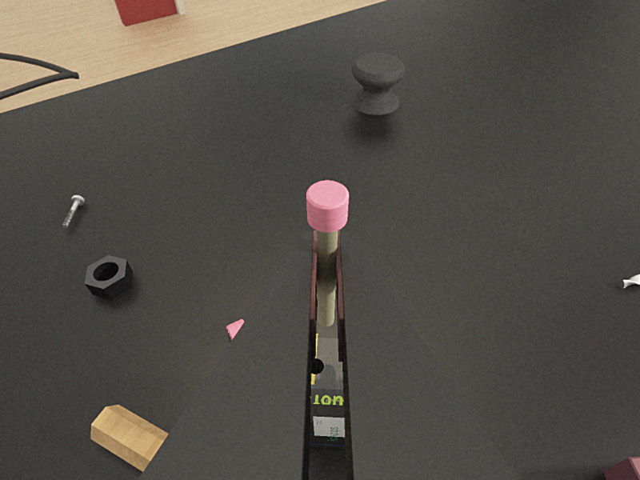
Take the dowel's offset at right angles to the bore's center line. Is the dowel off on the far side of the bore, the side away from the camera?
Yes
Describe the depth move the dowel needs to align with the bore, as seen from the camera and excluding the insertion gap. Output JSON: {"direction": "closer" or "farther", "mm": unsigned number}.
{"direction": "closer", "mm": 5.2}
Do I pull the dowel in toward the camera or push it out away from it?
Pull it in toward the camera, 5.2 mm.
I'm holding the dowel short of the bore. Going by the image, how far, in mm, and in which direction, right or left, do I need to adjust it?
3.7 mm, left
